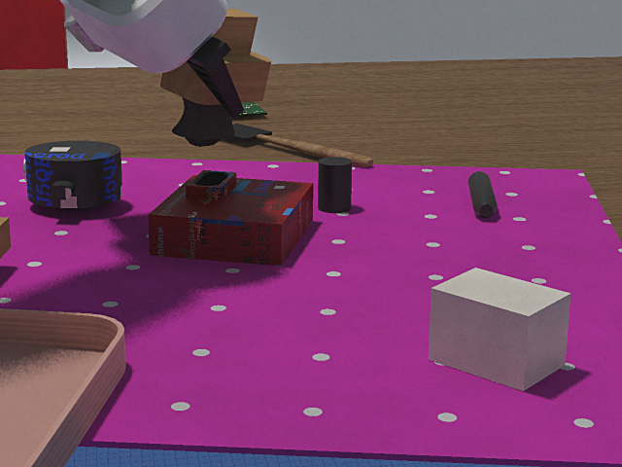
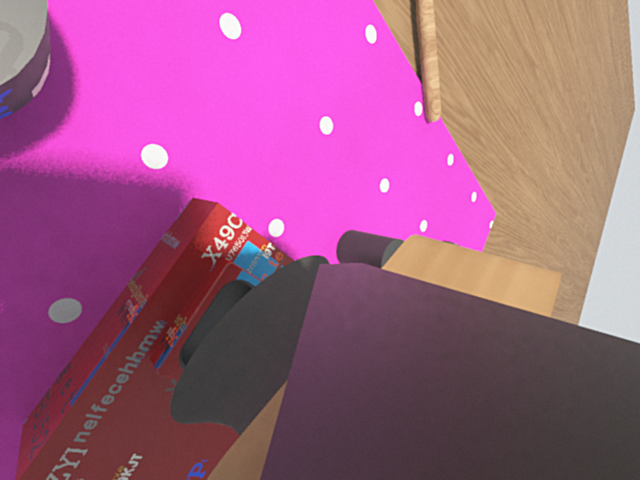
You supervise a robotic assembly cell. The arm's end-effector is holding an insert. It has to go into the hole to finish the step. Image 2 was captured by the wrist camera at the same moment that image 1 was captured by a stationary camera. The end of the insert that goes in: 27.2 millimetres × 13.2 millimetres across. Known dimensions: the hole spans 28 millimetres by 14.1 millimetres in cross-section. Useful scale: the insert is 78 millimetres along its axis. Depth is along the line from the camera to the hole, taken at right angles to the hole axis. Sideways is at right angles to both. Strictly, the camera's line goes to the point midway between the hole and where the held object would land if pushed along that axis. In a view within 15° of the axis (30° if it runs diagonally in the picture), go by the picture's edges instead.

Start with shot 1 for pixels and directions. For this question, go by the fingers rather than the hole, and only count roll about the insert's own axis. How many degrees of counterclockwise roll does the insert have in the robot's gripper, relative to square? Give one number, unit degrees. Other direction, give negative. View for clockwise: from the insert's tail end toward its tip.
+17
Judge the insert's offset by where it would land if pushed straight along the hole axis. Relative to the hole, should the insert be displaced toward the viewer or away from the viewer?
Toward the viewer
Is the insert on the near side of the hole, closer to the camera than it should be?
No
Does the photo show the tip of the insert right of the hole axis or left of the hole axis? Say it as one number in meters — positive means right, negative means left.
-0.0053
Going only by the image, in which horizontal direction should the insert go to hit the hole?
Rightward
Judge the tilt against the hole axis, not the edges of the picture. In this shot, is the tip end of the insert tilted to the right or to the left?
It's tilted to the left.
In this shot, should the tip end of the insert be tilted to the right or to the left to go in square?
It should be tilted to the right.
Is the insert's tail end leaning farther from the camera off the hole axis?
No
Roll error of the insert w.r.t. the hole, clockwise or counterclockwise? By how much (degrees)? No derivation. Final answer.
26 deg clockwise
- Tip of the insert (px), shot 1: [201, 143]
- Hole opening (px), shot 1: [211, 178]
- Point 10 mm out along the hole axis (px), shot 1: [211, 161]
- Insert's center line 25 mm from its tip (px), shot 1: [210, 102]
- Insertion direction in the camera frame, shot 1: [-0.01, 0.95, 0.31]
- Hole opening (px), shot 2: [223, 327]
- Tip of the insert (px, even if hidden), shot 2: [247, 314]
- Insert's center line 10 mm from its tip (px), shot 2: [275, 333]
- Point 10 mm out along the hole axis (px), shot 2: [238, 341]
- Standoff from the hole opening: 0.0182 m
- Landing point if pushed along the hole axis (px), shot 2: [218, 292]
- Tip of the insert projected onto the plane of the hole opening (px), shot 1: [202, 174]
